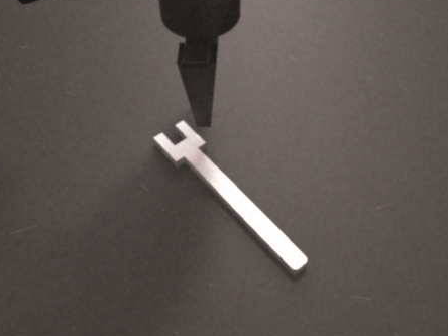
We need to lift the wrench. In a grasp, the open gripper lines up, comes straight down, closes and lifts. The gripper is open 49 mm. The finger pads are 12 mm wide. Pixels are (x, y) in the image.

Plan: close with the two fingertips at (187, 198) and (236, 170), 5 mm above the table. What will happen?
It's held firmly, and lifts cleanly.
